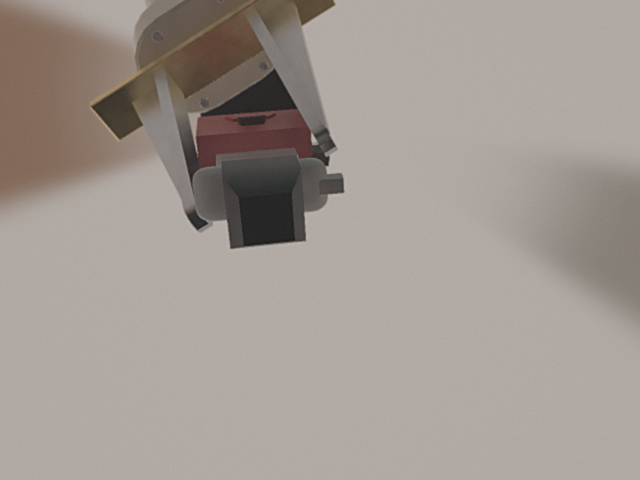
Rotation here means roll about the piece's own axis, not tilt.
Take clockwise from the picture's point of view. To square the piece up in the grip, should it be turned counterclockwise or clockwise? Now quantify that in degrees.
27° counterclockwise
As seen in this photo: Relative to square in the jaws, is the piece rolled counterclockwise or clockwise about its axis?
Clockwise
